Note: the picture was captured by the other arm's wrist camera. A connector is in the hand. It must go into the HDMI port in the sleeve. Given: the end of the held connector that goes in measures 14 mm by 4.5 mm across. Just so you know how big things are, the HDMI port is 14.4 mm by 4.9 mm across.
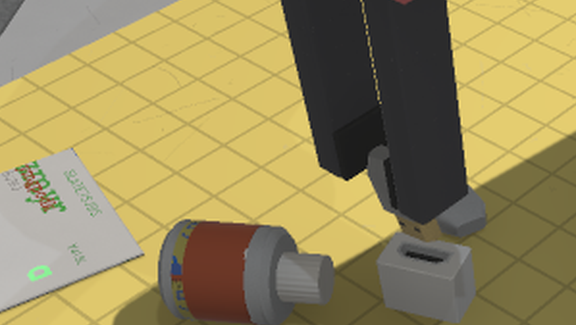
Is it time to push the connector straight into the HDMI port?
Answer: No. Tilt the connector's upper end 12° right and 4° towards the camera, pivoting on its tip. Twist it 21° counterclockwise, as seen from its upper end. Move the connector 1 mm away from the camera. Then guide it straight in.
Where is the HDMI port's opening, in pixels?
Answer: [423, 254]
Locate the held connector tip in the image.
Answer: [420, 233]
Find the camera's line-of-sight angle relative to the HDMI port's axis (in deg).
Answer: 49°
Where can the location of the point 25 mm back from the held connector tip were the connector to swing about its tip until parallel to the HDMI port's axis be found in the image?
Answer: [408, 162]
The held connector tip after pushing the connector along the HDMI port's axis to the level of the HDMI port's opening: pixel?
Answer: [424, 256]
